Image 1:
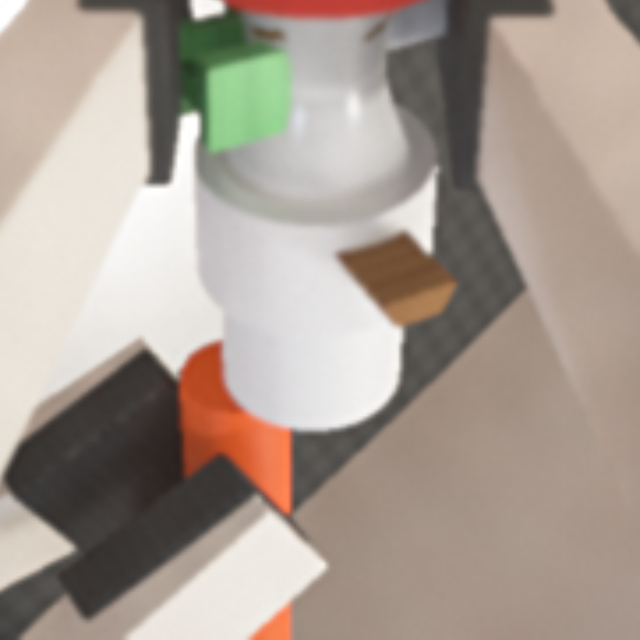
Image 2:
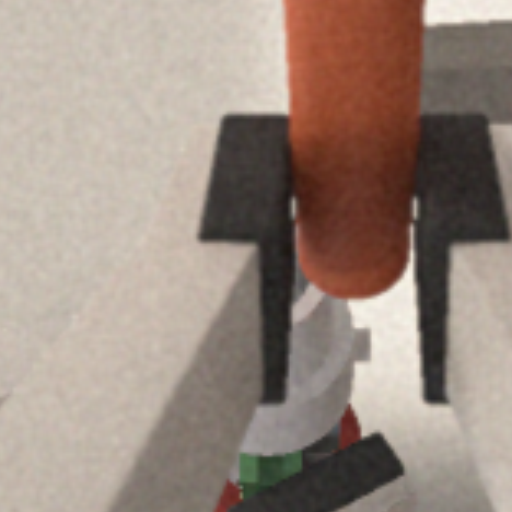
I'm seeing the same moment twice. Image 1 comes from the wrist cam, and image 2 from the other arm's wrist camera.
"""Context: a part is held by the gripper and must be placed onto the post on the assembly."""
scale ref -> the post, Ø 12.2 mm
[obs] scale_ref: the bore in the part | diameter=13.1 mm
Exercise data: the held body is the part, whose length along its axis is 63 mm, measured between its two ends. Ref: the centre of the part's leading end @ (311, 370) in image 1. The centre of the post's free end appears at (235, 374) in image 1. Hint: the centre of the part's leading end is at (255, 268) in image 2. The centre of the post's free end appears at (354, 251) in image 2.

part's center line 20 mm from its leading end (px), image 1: (313, 219)
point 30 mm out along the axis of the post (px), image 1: (230, 157)
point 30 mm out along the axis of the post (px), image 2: (354, 375)
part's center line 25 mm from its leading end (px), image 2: (266, 367)
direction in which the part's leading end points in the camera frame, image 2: [0.00, -0.67, -0.74]
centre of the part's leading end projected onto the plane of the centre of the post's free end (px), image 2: (250, 227)
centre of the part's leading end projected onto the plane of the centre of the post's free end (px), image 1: (310, 428)
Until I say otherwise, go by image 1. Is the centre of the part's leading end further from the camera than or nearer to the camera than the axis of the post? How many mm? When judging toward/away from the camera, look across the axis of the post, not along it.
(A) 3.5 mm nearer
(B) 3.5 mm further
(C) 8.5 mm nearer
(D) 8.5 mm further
C
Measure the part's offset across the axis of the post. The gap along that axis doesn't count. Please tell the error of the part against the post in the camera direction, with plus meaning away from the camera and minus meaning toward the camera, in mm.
-8.5 mm
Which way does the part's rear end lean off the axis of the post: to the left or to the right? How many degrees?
0°
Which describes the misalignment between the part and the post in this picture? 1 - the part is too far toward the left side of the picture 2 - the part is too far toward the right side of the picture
2
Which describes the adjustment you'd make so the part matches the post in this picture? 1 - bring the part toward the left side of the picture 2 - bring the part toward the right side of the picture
1
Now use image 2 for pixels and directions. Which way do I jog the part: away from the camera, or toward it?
toward
